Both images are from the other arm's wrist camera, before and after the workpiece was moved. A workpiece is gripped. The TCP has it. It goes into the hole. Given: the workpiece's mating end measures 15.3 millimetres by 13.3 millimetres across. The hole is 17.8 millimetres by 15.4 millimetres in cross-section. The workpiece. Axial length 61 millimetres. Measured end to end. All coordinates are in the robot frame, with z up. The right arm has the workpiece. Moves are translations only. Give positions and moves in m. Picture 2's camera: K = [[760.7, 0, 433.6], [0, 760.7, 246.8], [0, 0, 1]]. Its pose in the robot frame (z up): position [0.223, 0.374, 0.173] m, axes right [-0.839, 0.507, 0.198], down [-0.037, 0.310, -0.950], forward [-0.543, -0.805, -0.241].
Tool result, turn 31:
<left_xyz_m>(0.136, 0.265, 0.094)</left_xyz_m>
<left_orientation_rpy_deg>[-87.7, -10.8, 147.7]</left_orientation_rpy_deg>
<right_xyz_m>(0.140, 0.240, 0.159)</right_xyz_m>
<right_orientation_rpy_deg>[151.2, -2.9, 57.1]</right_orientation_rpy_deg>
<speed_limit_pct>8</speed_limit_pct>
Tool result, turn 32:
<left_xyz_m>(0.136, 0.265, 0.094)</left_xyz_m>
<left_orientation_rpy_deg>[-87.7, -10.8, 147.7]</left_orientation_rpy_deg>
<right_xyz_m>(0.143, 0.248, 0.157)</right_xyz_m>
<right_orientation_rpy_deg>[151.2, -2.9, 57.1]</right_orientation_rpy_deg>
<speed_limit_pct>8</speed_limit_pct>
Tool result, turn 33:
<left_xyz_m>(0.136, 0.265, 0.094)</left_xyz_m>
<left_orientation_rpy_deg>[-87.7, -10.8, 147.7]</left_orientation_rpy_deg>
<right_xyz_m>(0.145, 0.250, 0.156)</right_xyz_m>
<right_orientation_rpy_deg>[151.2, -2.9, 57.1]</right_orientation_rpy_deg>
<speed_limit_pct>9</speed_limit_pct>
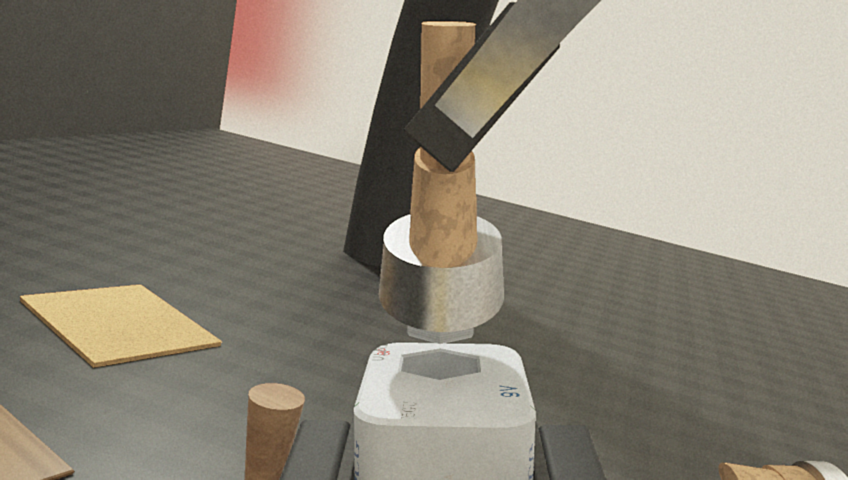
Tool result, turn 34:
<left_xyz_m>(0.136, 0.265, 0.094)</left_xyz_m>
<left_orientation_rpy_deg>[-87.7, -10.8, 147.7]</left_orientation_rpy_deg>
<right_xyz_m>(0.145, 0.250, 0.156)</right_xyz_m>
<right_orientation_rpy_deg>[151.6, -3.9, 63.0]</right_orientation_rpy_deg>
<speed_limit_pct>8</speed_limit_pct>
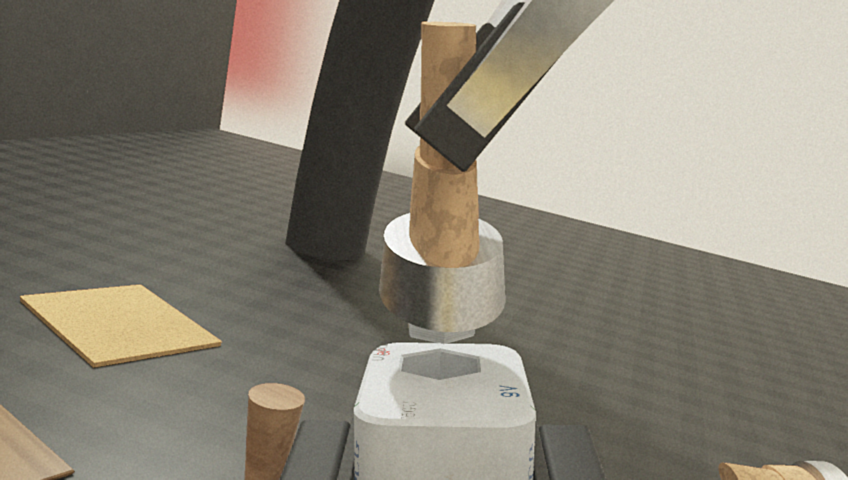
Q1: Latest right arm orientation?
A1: [151.6, -3.9, 63.0]
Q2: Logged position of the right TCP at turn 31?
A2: (0.140, 0.240, 0.159)
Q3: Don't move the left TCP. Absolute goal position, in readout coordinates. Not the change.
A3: (0.136, 0.265, 0.094)
